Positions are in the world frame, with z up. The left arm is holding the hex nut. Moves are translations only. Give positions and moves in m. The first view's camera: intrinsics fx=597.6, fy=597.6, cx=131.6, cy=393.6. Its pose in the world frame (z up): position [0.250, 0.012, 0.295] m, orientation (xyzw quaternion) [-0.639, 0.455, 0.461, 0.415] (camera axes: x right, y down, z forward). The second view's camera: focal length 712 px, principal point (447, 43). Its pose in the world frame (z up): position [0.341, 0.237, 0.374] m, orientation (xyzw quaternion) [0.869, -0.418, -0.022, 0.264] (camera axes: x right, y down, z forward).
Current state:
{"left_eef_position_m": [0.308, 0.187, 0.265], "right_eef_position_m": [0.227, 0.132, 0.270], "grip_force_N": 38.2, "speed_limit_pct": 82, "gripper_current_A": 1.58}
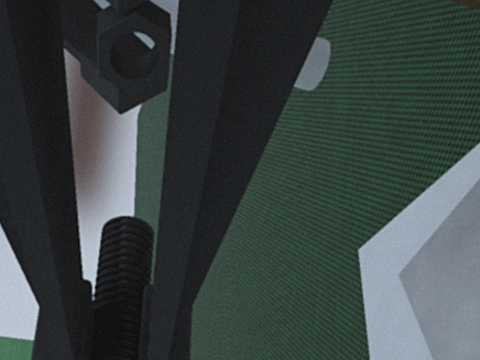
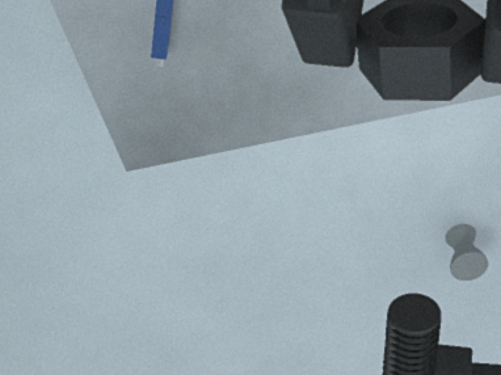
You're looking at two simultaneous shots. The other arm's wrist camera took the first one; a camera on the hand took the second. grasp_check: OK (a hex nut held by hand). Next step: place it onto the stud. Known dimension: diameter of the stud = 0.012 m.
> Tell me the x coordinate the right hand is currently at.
0.227
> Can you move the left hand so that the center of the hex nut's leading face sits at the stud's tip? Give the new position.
[0.262, 0.150, 0.266]
